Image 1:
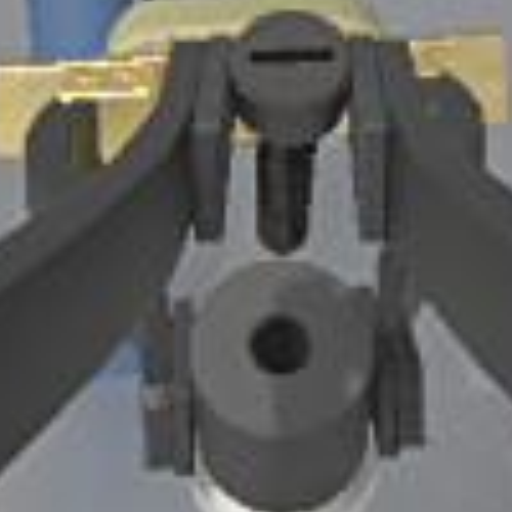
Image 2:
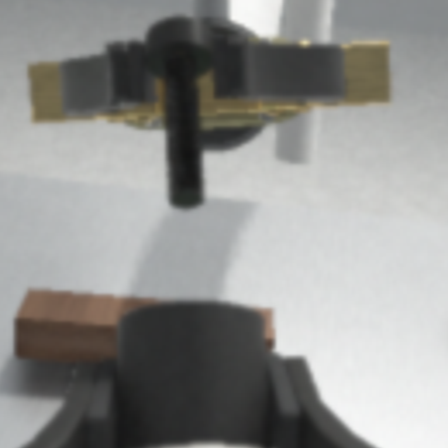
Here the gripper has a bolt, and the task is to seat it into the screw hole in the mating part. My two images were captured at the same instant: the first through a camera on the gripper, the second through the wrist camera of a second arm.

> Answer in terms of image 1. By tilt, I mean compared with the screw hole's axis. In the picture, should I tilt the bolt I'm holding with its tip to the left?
No
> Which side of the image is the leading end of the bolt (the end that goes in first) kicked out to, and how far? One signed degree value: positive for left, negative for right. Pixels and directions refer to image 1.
2°
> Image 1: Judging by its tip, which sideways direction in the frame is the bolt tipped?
Left
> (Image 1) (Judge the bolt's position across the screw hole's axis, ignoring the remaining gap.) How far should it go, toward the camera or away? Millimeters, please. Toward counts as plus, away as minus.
+3.1 mm
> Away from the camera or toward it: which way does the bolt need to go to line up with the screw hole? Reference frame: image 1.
toward
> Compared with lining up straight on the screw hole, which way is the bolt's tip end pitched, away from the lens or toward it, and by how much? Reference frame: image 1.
Away from the lens, 5°
